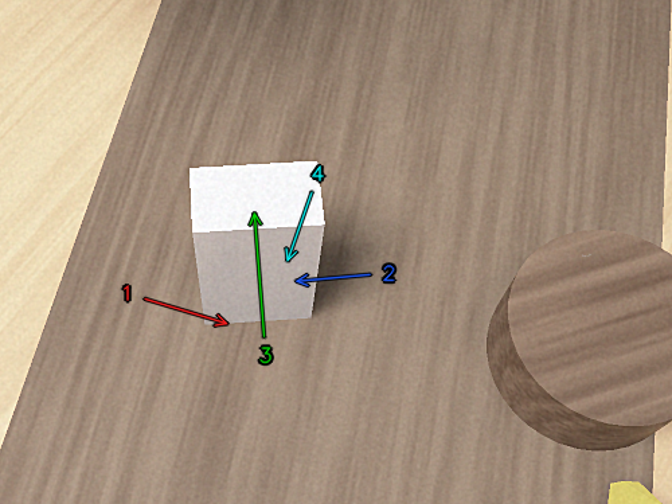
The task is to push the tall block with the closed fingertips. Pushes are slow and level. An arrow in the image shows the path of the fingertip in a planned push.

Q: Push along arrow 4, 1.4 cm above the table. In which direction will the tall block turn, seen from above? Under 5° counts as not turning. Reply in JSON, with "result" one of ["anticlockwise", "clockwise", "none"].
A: {"result": "clockwise"}

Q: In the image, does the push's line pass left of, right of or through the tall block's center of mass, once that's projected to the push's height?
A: Right of it

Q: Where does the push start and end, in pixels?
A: From (311, 192) to (287, 260)
